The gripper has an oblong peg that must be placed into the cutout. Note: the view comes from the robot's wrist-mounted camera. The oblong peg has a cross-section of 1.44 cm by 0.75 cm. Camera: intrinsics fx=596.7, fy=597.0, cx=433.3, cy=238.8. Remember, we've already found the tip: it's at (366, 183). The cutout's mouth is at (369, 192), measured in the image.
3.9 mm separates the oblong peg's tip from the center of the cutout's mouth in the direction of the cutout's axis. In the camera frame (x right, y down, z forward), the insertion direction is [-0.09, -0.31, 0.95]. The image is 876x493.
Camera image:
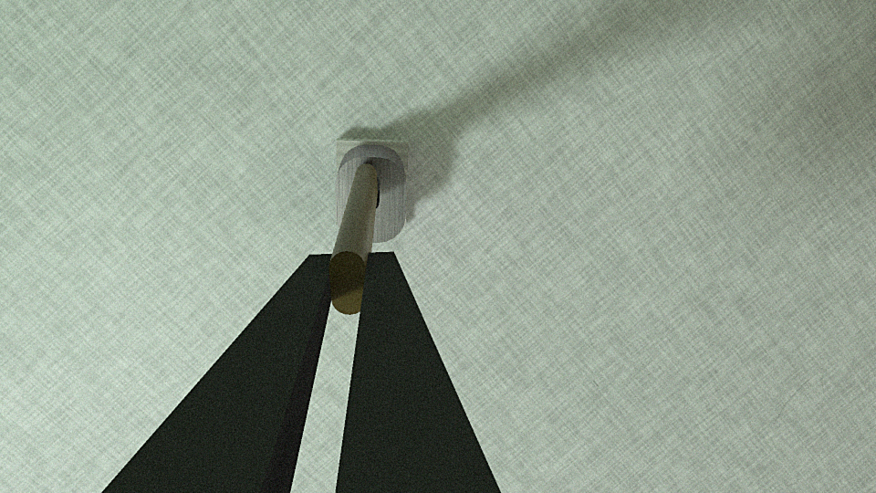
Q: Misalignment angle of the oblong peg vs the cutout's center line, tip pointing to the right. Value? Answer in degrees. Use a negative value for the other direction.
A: 1
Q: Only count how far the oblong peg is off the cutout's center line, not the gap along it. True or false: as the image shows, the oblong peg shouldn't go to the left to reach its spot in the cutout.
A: True
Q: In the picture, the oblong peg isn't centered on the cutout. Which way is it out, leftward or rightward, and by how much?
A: Leftward, 0.6 mm
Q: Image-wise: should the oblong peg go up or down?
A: Down
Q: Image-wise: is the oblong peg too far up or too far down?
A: Too far up
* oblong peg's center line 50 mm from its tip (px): (359, 223)
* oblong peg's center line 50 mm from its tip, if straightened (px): (362, 223)
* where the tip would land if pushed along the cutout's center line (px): (366, 181)
